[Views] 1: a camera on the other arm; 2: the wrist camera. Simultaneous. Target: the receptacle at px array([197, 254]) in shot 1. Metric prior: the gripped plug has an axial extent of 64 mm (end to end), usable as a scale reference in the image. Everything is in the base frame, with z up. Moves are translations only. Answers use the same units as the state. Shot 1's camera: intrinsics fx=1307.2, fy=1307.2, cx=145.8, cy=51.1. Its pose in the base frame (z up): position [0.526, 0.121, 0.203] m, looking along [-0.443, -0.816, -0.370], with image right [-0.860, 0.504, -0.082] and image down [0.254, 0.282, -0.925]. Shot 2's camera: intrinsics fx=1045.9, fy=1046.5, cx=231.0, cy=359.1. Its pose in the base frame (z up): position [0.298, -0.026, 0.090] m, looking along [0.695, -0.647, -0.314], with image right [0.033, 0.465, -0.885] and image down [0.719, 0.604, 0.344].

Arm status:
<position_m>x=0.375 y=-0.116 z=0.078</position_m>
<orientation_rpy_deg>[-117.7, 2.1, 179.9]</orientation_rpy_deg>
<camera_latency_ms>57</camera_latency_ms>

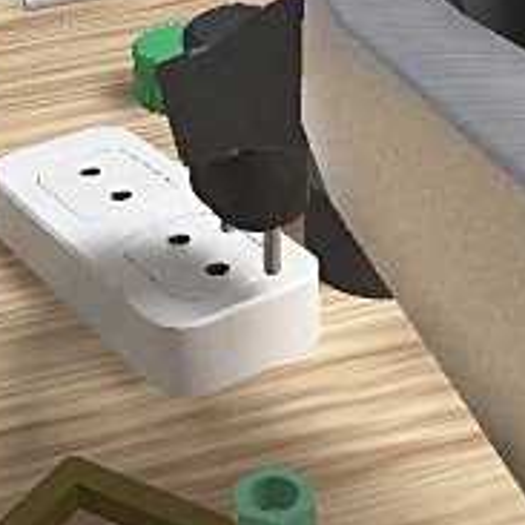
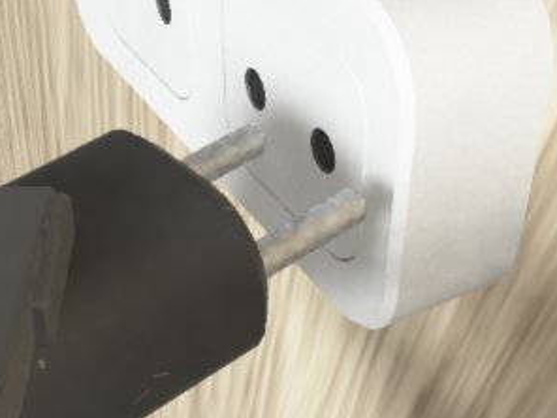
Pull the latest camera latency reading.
57 ms
